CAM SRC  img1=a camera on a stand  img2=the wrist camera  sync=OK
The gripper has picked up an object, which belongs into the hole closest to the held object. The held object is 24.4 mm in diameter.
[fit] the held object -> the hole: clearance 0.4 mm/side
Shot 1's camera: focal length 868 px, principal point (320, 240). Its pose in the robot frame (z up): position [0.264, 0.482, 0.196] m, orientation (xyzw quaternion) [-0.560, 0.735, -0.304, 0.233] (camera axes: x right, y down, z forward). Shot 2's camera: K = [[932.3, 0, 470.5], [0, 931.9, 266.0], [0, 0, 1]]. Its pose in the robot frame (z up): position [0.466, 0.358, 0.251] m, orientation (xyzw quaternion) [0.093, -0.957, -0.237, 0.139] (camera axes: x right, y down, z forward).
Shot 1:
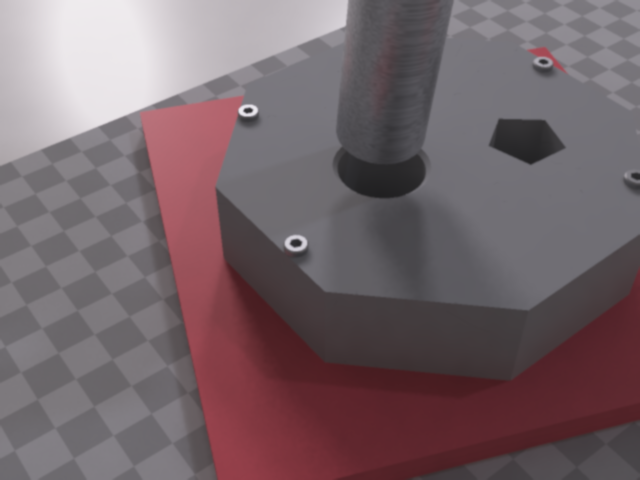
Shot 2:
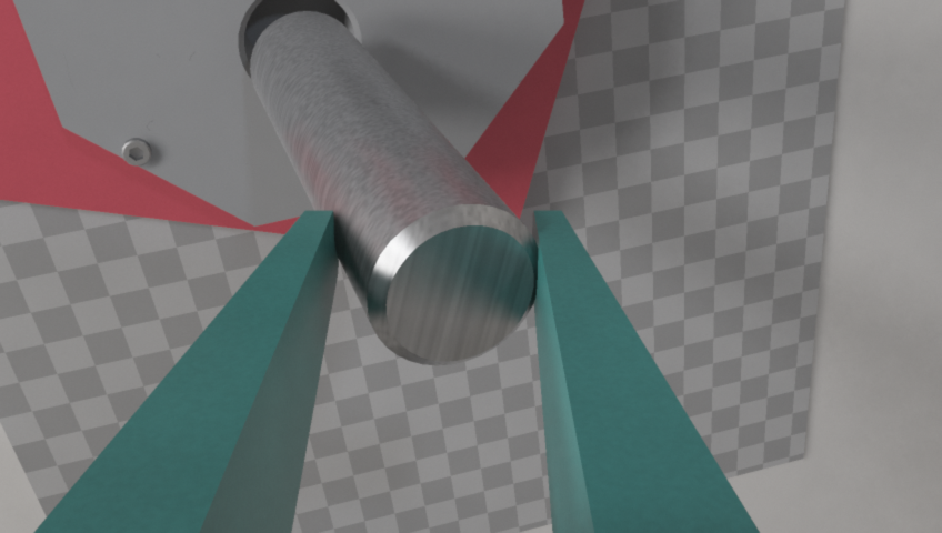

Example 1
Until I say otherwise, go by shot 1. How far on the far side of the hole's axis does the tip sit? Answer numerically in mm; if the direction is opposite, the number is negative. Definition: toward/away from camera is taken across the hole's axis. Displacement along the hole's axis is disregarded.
-0.8

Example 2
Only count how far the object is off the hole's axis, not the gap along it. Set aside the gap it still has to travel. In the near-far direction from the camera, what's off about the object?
It's too near the camera.

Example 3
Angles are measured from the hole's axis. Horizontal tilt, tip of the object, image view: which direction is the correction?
Right

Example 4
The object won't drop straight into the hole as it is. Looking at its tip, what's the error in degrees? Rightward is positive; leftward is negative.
-4°

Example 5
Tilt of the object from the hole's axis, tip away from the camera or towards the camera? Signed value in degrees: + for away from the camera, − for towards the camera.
6

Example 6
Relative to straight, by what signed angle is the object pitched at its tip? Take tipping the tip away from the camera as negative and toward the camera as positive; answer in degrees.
-6°
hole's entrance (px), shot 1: (381, 165)
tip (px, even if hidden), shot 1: (379, 136)
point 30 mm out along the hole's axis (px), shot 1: (387, 76)
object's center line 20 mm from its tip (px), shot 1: (388, 81)
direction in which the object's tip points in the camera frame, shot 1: [-0.05, 0.62, 0.78]
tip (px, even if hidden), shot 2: (305, 64)
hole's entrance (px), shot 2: (301, 45)
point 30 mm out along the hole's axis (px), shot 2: (310, 86)
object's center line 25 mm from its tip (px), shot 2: (330, 101)
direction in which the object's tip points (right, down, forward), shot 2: [-0.34, -0.47, 0.81]
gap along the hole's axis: 10.8 mm
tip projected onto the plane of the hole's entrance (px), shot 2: (301, 50)
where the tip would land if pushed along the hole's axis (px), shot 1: (378, 166)
